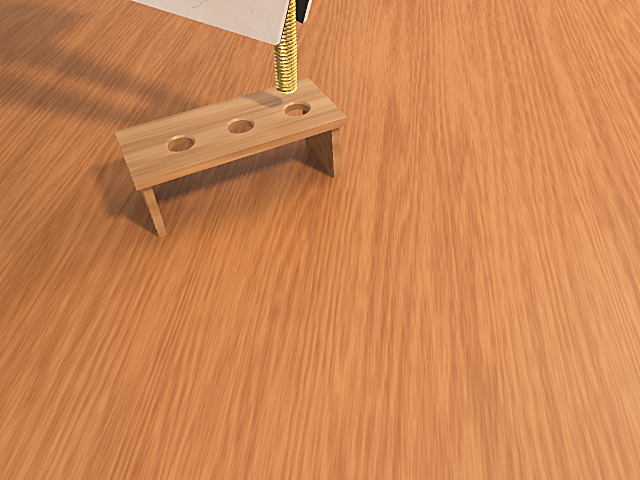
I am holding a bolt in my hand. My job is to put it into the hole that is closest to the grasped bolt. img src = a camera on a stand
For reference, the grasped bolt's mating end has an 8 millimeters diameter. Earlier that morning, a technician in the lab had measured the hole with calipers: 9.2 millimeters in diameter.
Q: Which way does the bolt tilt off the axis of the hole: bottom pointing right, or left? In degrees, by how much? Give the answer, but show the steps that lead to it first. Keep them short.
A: Bottom at (286,88)
20 mm back along its center line: (284,36)
If it were straight, that would be at (280,34)
The difference has a component of 4.1 px right
At about 2.97 px/mm, that's 4.1 / 2.97 = 1.4 mm
Its tail end leans asin(1.4 / 20) = 4° that way, so its bottom points left
So: 4 degrees left
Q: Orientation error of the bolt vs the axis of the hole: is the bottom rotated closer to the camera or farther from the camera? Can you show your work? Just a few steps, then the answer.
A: If it were straight, the bolt would be seen about 62° from end-on
It's seen about 58° from end-on
Its tail end leans 62 - 58 = 4° closer to the camera, so its bottom points farther from the camera
So: farther
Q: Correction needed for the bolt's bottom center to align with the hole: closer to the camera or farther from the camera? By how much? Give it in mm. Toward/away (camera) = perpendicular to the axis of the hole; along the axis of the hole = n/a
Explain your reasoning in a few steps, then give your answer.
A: Bottom at (286,88), hole at (296,108)
Gap along the axis ≈ 8.3 mm
Pushed straight in, it lands at (288,108)
Its miss has a component of 0.7 px farther from the camera
Scale that way ≈ 1.4 px/mm
Offset = 0.7 / 1.4 = 0.5 mm
So: 0.5 mm closer
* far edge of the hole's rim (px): (295,102)
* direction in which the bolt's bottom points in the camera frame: [-0.01, 0.68, 0.73]
